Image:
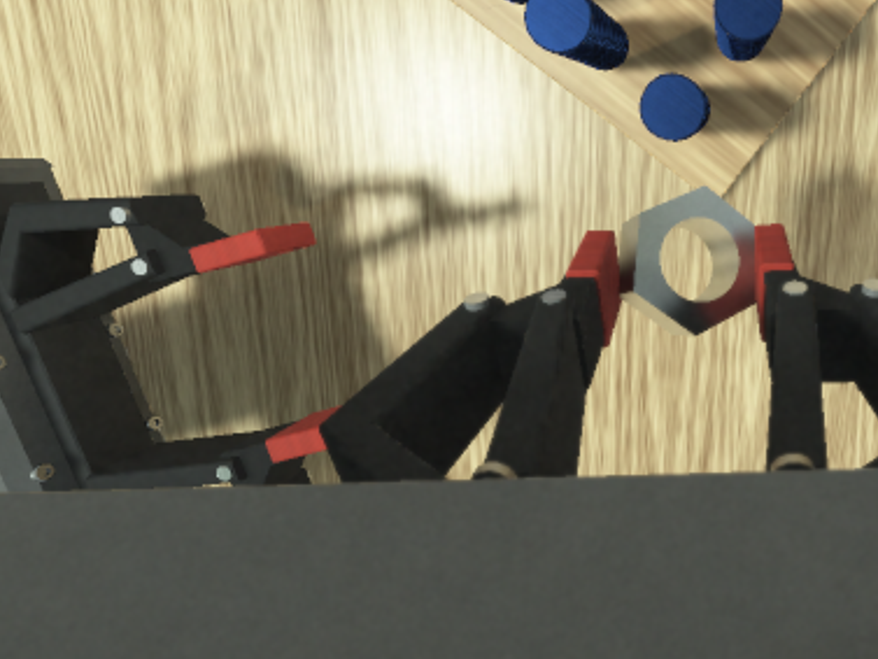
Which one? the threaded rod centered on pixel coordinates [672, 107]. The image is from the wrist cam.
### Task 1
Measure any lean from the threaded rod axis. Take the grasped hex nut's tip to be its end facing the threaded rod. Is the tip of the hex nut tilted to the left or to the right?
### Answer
The tip is tilted to the left.
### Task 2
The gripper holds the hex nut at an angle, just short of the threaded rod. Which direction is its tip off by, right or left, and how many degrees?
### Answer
Left, 24 degrees
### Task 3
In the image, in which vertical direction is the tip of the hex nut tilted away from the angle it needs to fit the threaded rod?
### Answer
Down
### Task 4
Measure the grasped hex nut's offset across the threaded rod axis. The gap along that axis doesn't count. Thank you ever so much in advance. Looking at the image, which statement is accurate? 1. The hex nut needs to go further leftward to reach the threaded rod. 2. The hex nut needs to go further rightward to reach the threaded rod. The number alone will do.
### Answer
1
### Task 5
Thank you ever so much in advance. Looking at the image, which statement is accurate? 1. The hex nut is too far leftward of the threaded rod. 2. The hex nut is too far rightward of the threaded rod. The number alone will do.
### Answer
2
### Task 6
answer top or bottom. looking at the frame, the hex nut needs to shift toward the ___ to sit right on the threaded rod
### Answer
top
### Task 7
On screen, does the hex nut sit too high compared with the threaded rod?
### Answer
No
